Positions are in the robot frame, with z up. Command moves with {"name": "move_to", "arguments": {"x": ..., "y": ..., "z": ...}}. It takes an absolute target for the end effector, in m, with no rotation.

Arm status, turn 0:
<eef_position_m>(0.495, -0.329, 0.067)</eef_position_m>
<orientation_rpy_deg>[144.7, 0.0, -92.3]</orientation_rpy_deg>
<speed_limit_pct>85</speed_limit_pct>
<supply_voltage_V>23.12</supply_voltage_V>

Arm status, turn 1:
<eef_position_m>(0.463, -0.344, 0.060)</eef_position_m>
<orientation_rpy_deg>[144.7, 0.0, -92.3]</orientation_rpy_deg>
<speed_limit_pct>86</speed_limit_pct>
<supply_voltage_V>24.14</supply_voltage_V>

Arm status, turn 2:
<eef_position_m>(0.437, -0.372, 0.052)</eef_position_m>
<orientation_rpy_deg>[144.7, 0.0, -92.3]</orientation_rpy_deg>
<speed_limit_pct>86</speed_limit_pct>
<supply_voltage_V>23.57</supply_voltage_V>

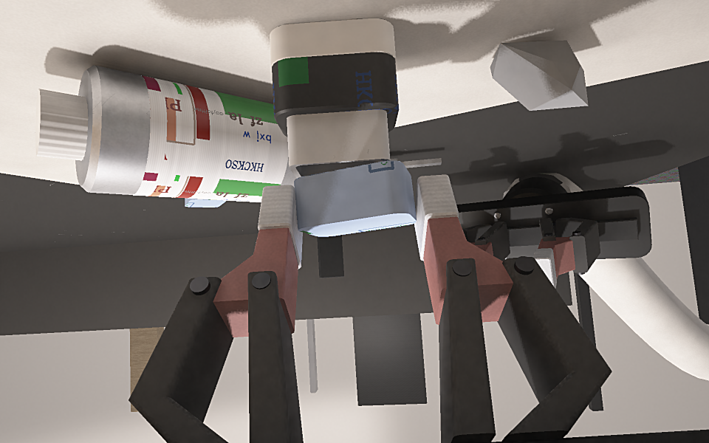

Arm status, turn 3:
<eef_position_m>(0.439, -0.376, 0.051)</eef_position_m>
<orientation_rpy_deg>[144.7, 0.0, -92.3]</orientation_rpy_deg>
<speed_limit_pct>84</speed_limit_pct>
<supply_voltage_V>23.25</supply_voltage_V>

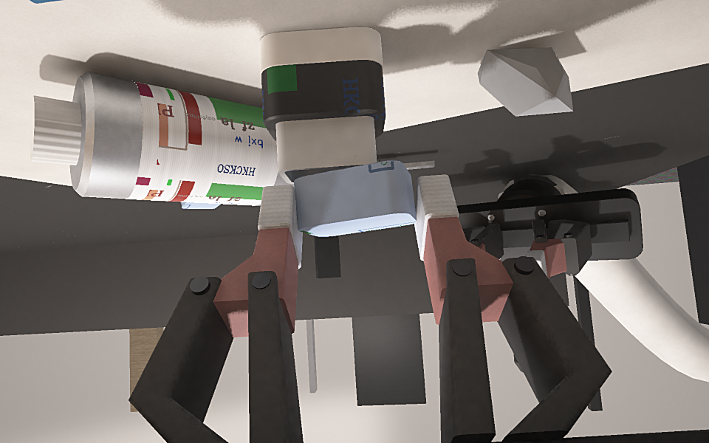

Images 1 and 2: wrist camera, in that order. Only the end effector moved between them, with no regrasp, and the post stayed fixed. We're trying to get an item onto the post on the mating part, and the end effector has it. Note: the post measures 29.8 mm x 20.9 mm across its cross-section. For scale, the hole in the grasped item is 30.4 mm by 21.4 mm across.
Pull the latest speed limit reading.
84%
